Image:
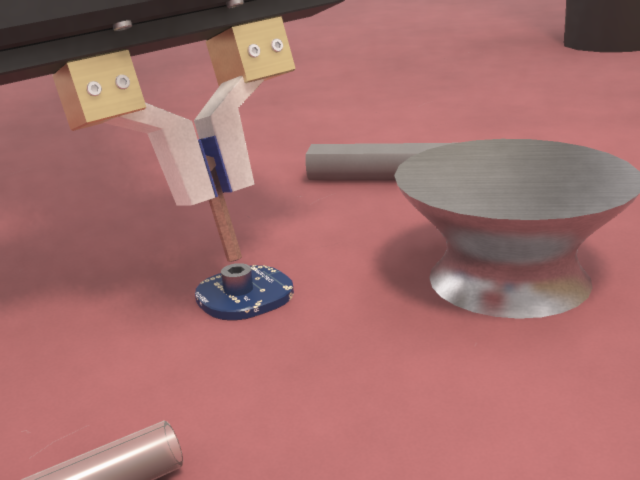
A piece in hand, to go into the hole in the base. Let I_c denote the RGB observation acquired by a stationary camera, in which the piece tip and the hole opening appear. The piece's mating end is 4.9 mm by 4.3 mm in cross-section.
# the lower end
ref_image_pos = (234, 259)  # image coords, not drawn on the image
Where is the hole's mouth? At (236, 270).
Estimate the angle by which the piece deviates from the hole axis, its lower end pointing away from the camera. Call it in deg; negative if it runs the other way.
-14
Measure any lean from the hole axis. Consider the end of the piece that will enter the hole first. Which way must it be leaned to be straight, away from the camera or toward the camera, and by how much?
Away from the camera, 14°
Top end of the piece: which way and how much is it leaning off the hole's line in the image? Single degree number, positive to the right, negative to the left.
-10°
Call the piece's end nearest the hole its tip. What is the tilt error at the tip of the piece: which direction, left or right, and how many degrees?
Right, 10°
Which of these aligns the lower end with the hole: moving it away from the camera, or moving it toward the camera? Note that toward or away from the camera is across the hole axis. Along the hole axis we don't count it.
Away
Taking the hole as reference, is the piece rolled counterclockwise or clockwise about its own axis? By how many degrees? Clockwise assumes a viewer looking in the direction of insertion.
Can't tell exactly from this view: probably between 11° clockwise and 19° counterclockwise. A closer look or another angle would help.
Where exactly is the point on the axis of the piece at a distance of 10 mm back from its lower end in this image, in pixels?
(225, 229)
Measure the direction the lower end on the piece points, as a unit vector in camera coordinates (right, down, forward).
[0.26, 0.95, 0.19]
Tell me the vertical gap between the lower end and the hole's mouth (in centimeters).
0.59 cm
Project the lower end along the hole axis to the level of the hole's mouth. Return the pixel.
(236, 276)
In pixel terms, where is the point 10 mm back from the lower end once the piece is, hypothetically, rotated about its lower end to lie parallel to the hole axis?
(231, 230)
